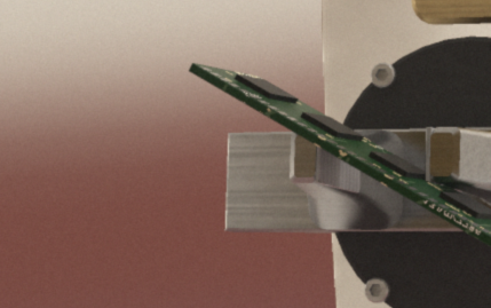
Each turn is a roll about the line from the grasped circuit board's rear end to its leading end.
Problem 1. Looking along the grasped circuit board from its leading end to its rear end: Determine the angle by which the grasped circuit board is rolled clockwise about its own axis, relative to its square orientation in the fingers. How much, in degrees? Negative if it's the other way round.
+30
